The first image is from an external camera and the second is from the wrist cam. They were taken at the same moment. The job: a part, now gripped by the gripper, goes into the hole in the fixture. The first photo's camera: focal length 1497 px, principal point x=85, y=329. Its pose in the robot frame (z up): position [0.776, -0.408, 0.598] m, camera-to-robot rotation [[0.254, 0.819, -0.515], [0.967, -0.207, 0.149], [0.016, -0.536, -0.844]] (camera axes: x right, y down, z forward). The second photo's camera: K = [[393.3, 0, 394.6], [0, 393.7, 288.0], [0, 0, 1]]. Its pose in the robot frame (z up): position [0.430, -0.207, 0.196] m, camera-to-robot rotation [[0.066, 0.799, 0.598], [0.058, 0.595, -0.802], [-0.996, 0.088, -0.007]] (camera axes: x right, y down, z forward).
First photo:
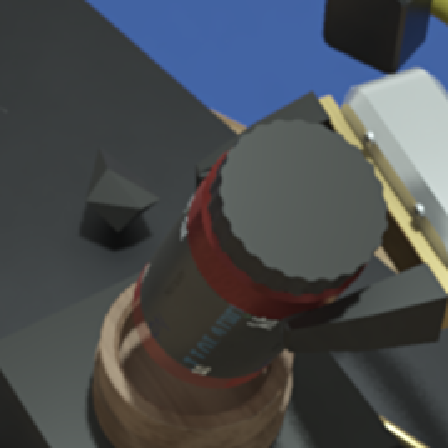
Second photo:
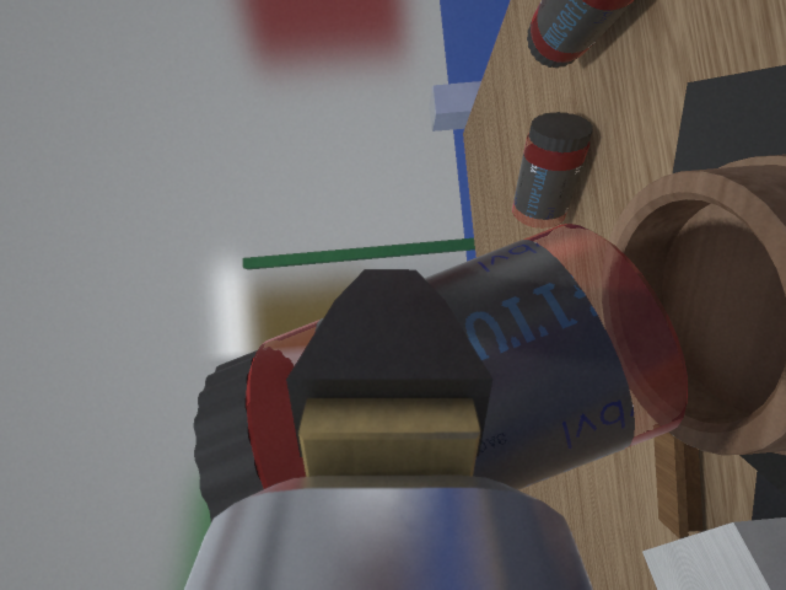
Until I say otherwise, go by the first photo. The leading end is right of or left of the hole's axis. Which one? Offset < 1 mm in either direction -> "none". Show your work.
Leading end at x=206, y=315, hole at x=196, y=344
Gap along the axis ≈ 19.2 mm
Pushed straight in, it lands at x=202, y=343
Its miss has a component of 5.4 px right
Scale that way ≈ 2.67 px/mm
Offset = 5.4 / 2.67 = 2.0 mm
So: right
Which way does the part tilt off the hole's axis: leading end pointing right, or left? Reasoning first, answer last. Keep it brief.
Leading end at x=206, y=315
50 mm back along its center line: x=251, y=262
If it were straight, that would be at x=219, y=235
The difference has a component of 35.8 px right
At about 3.0 px/mm, that's 35.8 / 3.0 = 11.9 mm
Its tail end leans asin(11.9 / 50) = 14° that way, so its leading end points left
So: left
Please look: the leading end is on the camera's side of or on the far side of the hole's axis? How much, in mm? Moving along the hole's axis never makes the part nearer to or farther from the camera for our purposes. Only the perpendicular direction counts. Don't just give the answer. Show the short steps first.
The first photo: leading end at x=206, y=315, hole at x=196, y=344
The second photo: leading end at x=606, y=322, hole at x=672, y=310
Let g be the gap along the axis, d the offset away from the first photo's camera, and s the offset to the right in the first photo
s ≈ 2.0 mm
In the first photo it looks 11.0 mm out along the axis: 0.53 g + 0.85 d = 11.0
In the second photo it looks 14.8 mm out along the axis: 0.82 g - 0.53 d - 0.22 s = 14.8
Solving: g = 19.2 mm, d = 1.0 mm
So: 1.0 mm to the far side
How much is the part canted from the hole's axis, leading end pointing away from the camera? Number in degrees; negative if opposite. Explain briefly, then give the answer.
Leading end at x=206, y=315
50 mm back along its center line: x=251, y=262
If it were straight, that would be at x=219, y=235
The difference has a component of 18.7 px towards the camera
At about 2.42 px/mm, that's 18.7 / 2.42 = 7.7 mm
Its tail end leans asin(7.7 / 50) = 9° that way, so its leading end points away from the camera
So: 9
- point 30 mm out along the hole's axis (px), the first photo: x=203, y=300
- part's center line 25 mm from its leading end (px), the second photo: x=518, y=356
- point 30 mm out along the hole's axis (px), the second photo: x=562, y=320
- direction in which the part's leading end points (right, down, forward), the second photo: [0.93, -0.37, -0.01]
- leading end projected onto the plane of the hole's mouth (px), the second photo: x=678, y=315
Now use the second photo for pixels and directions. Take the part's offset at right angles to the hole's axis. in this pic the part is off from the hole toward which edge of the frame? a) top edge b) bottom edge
b
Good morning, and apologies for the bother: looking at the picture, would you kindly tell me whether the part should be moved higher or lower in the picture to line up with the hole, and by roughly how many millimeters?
Higher, by 1.5 mm
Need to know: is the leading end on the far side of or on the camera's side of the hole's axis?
camera's side
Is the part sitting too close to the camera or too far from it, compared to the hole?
Too close
